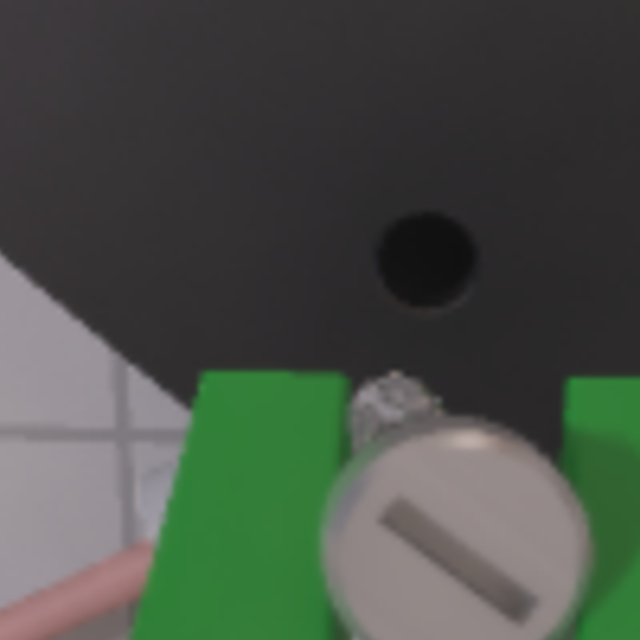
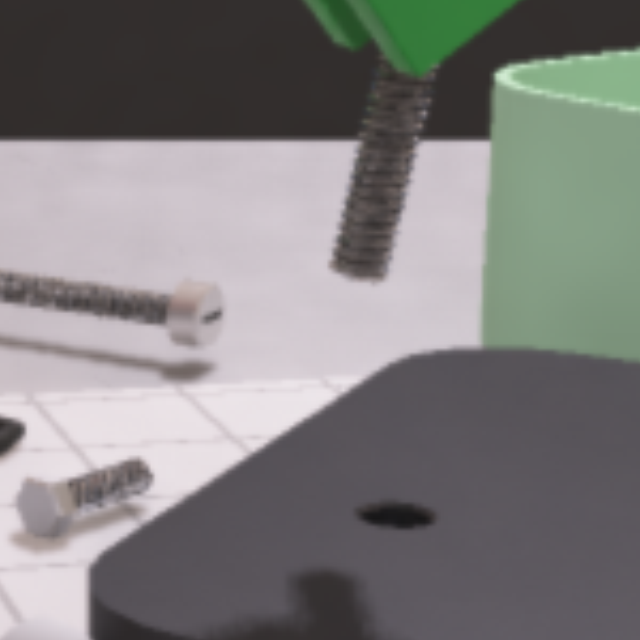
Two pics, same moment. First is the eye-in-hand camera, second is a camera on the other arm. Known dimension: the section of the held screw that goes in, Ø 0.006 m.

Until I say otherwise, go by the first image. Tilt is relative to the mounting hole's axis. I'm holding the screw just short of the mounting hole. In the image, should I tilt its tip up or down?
Up

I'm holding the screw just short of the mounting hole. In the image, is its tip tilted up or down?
Down

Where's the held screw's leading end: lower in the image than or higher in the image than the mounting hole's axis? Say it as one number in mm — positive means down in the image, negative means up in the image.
5

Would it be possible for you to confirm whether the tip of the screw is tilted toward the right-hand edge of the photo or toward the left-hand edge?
It is tilted toward the left-hand edge.

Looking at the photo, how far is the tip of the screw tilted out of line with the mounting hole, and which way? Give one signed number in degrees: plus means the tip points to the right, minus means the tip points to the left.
-5°

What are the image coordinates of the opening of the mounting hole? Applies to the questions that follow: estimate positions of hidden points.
(425, 264)

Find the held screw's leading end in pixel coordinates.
(393, 419)

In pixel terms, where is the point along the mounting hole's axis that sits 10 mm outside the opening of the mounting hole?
(424, 296)

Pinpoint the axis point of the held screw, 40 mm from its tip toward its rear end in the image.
(452, 544)

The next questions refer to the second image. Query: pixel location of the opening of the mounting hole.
(396, 515)

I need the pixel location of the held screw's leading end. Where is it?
(357, 273)

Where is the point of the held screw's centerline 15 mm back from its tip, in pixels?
(393, 123)

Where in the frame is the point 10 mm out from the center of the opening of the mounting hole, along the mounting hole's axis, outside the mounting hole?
(401, 417)

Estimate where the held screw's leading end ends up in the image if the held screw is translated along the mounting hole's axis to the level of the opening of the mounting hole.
(346, 511)

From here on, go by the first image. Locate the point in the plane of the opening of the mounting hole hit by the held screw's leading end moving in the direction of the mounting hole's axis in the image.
(402, 323)
